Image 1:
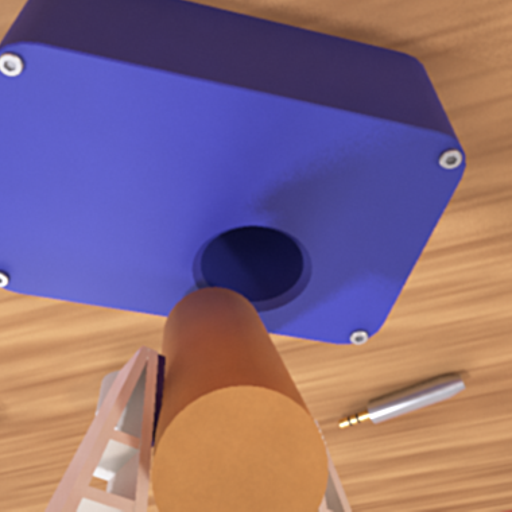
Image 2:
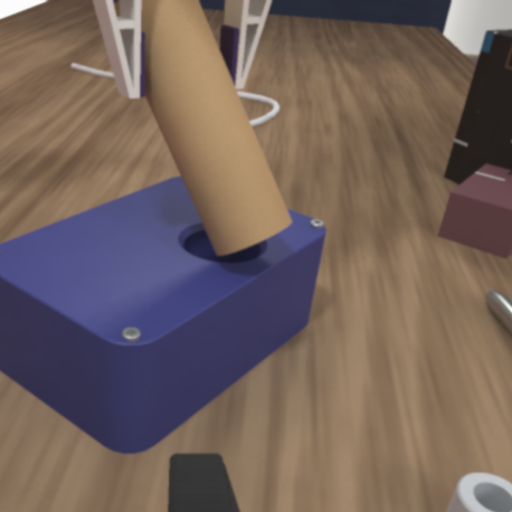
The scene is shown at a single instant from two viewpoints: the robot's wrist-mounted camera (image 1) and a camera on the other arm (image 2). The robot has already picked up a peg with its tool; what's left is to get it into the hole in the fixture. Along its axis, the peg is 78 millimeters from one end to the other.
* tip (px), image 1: (213, 337)
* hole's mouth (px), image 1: (252, 271)
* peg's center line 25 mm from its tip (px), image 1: (219, 365)
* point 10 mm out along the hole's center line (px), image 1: (252, 299)
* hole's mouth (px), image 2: (222, 241)
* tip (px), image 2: (253, 238)
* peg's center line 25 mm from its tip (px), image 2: (221, 164)
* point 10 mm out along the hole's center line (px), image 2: (225, 214)
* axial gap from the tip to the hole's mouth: 9.4 mm
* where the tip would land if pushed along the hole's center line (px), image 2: (250, 264)
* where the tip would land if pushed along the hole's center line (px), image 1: (214, 309)
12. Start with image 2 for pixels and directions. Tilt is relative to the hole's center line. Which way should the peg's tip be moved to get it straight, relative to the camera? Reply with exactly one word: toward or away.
away
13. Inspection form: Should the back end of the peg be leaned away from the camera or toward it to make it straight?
The back end should be leaned 18° toward the camera.
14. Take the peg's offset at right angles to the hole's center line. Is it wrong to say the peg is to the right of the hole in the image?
No
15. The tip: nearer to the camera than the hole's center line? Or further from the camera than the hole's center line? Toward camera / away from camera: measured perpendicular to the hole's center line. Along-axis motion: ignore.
nearer
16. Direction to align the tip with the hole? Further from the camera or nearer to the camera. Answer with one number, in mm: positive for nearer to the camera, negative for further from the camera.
-14.1
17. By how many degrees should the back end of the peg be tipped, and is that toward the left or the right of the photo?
30°, toward the right.
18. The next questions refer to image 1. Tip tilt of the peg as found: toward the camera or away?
As found, the tip is tilted 34° away from the camera.
